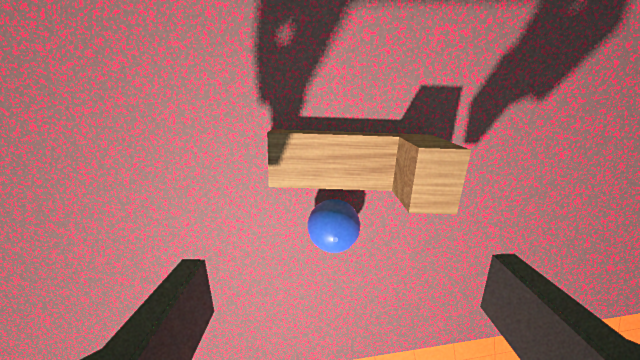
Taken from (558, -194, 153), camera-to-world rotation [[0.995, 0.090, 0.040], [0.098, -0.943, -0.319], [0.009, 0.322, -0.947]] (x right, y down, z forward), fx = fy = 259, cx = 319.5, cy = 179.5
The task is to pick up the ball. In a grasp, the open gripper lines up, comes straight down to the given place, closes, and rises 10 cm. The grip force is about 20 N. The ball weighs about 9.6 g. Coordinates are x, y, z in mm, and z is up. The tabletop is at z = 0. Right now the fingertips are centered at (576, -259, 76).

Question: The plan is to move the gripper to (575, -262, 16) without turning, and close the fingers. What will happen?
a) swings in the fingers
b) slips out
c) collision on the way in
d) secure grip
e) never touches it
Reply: d
